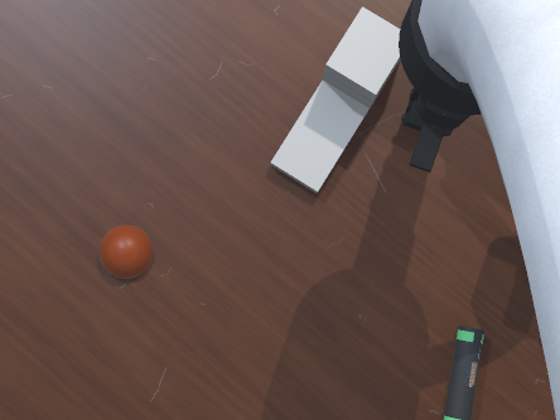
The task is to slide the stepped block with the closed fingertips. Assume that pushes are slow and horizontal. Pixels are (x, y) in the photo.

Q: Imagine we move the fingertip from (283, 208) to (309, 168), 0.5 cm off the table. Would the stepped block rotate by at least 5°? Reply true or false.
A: false
